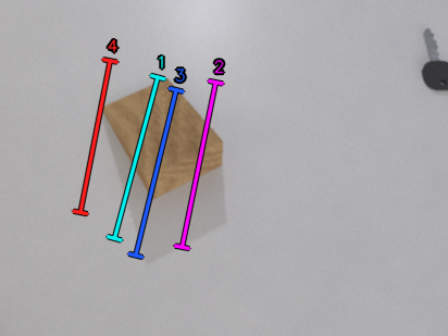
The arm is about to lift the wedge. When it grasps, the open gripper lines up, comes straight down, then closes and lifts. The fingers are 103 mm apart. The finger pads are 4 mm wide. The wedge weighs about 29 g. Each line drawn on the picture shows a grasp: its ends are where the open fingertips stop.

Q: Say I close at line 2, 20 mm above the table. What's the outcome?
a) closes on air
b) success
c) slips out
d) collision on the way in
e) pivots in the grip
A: c
